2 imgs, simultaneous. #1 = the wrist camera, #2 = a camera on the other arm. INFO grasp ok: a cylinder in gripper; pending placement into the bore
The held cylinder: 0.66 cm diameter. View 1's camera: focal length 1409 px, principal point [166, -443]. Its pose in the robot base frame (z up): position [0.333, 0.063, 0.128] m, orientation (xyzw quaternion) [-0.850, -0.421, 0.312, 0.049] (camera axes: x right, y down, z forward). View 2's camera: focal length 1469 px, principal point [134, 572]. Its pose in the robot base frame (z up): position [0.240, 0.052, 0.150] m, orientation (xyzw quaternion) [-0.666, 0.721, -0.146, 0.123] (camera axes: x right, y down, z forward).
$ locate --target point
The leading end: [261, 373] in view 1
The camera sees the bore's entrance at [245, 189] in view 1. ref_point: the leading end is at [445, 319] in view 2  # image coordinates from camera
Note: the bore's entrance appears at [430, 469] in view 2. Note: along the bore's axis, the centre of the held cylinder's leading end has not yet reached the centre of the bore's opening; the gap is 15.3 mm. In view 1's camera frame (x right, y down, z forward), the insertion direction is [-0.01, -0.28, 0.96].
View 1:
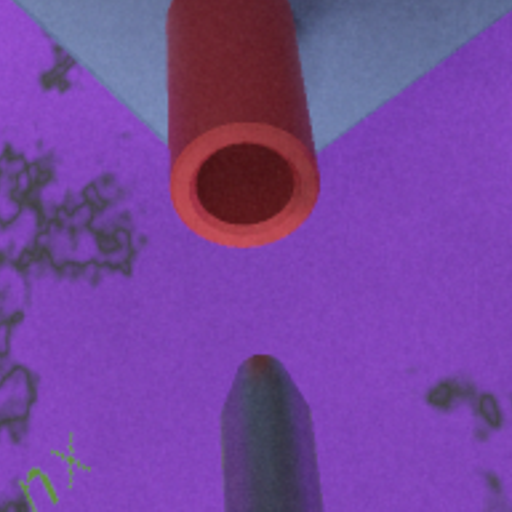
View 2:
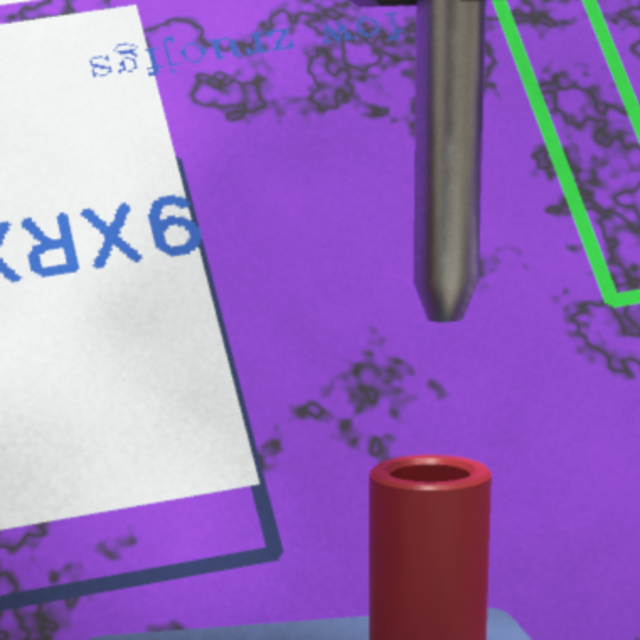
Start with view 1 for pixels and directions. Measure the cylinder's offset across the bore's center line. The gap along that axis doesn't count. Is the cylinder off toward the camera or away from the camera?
away from the camera
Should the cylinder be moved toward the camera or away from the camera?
toward the camera
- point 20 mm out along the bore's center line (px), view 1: [264, 393]
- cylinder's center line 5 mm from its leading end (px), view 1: [266, 433]
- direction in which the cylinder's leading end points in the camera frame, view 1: [-0.01, -0.28, 0.96]
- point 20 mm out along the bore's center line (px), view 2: [433, 278]
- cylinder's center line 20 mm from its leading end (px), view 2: [449, 117]
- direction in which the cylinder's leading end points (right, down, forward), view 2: [0.05, 0.94, 0.33]
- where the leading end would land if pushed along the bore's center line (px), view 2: [442, 462]
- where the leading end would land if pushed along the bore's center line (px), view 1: [246, 220]
